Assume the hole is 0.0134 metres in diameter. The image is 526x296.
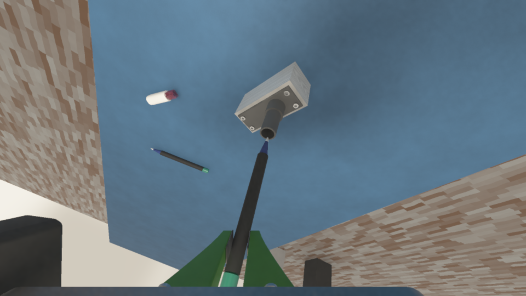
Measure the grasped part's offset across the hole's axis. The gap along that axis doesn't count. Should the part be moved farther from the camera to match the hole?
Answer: Yes
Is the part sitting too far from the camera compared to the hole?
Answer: No
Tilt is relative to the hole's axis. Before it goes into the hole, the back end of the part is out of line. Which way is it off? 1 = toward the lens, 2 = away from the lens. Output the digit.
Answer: 2
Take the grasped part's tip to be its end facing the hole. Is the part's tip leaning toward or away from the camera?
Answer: It's leaning toward the camera.
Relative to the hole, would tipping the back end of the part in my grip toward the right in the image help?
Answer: No
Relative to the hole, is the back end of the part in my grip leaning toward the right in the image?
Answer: Yes
